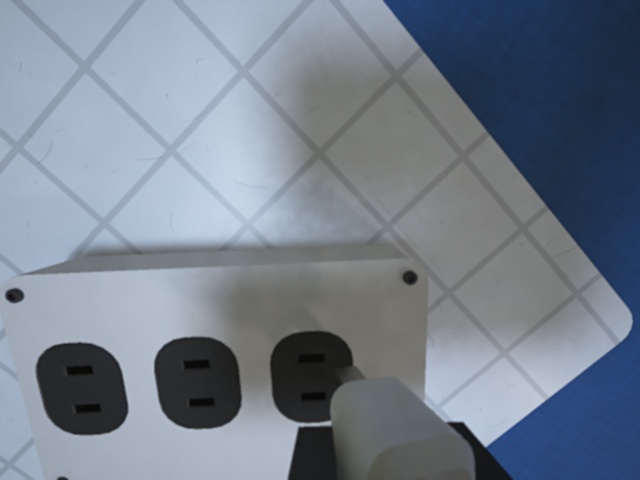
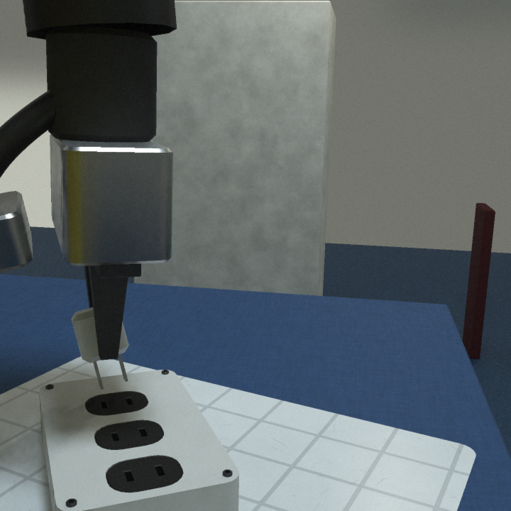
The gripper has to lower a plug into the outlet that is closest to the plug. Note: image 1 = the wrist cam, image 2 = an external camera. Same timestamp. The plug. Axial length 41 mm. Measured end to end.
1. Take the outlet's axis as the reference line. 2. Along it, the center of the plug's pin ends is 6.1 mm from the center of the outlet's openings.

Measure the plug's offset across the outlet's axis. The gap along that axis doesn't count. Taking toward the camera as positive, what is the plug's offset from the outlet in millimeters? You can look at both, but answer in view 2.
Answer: -9.2 mm
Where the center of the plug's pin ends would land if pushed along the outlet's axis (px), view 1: (343, 377)
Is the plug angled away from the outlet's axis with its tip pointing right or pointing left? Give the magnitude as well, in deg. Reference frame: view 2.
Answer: Right, 13 degrees
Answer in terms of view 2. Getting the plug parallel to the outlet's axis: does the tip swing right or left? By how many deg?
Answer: Left, 13 degrees
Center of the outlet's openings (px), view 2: (116, 402)
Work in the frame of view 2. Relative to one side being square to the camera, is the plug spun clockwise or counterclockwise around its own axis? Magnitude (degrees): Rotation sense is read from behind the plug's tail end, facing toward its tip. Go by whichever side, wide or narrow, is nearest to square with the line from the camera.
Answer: Counterclockwise, 3 degrees
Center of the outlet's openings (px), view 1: (312, 378)
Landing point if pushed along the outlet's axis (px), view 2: (114, 395)
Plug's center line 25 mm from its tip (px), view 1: (385, 457)
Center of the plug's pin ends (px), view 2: (114, 384)
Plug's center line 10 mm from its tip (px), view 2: (109, 365)
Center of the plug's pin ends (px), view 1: (345, 392)
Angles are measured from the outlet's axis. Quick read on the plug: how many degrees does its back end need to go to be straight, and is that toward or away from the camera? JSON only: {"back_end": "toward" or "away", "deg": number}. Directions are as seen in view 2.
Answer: {"back_end": "toward", "deg": 10}
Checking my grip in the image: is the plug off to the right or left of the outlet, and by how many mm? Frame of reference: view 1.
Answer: Right, 9.3 mm
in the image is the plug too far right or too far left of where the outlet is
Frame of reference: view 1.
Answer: too far right
